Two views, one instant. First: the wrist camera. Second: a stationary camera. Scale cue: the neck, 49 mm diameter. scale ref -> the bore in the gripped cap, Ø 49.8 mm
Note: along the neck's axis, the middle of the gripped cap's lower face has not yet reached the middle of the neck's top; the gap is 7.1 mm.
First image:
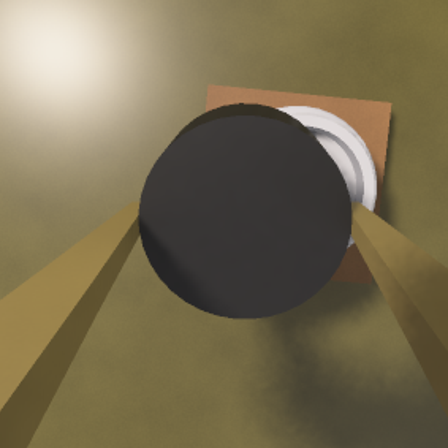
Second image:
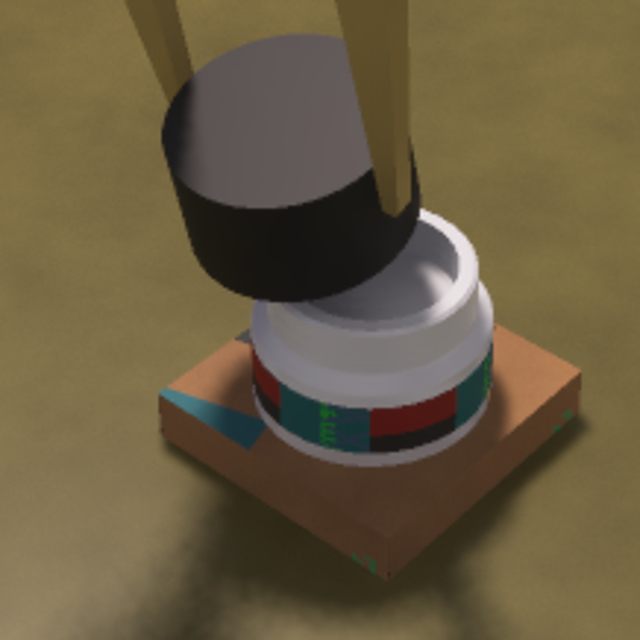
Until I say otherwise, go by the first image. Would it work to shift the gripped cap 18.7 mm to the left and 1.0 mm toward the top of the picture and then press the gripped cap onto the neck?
No. That move goes the wrong way. Tilt the gripped cap's tail end 13° toward the top of the picture, pivoting on its leading end. Shift the gripped cap 18.7 mm to the right and 1.0 mm toward the top of the picture. Then slide it straight on.
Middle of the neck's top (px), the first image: (302, 188)
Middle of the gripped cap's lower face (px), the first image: (245, 191)
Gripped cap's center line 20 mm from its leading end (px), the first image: (245, 210)
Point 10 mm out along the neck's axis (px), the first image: (306, 189)
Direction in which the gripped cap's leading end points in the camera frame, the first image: [0.00, -0.29, 0.96]
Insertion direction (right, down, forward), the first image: [-0.02, -0.07, 1.00]
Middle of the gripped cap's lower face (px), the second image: (305, 212)
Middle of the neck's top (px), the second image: (373, 263)
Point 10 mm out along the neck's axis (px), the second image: (373, 229)
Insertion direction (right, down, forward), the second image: [-0.03, 0.87, 0.50]
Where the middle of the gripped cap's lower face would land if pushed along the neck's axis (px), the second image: (305, 236)
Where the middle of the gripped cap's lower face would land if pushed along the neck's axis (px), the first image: (244, 191)
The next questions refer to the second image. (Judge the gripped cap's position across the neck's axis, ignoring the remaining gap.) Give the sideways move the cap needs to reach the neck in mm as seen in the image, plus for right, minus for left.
+15.6 mm
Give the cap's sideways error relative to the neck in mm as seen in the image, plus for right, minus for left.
-15.6 mm
